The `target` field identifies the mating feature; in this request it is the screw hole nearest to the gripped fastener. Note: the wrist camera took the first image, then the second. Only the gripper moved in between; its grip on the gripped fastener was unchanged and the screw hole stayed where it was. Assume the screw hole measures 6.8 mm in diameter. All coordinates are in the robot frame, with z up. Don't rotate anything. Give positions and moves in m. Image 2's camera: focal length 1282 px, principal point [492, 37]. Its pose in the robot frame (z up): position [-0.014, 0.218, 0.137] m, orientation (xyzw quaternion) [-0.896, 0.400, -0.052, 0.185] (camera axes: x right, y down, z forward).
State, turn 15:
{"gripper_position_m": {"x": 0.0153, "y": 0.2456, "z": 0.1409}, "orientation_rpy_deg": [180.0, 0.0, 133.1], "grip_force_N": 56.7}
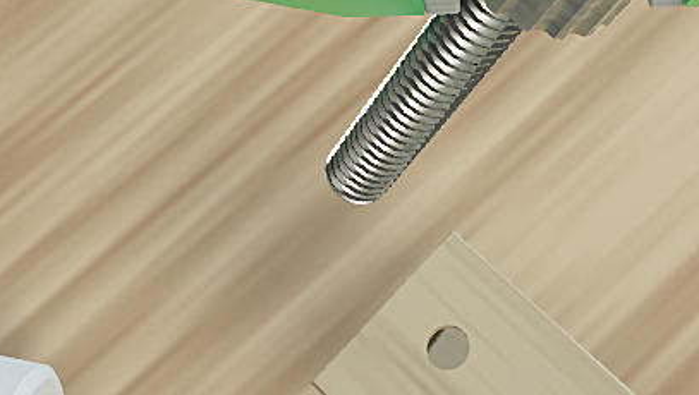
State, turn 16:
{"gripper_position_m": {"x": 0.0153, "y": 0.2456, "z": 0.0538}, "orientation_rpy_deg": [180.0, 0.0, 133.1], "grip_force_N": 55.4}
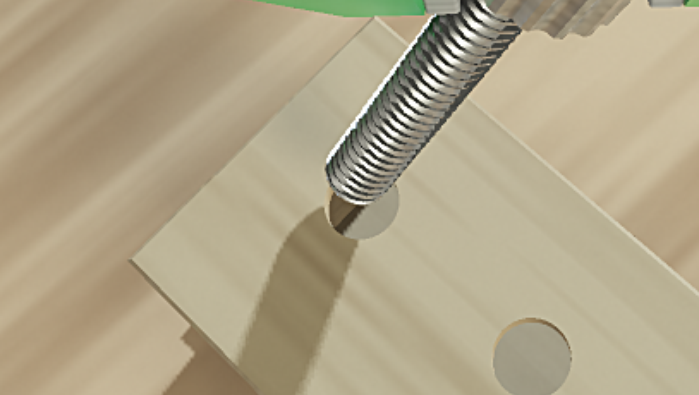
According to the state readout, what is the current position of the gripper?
{"x": 0.0153, "y": 0.2456, "z": 0.0538}

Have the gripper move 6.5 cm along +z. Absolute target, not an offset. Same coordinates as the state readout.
{"x": 0.0153, "y": 0.2456, "z": 0.1188}

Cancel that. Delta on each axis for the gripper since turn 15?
{"x": 0.0000, "y": 0.0000, "z": -0.0871}

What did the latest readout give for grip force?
55.4 N
